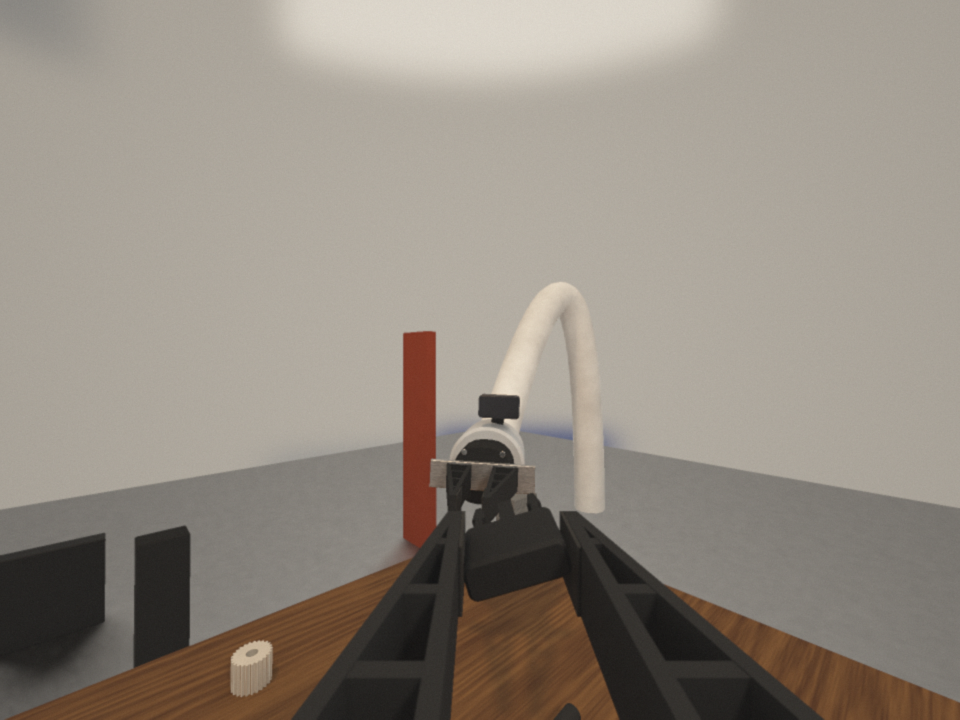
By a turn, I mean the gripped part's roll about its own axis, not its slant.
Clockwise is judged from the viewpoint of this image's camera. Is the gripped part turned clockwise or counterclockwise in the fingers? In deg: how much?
Counterclockwise, 16°
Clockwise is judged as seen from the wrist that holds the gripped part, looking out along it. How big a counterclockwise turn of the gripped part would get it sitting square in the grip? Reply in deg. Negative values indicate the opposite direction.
-16
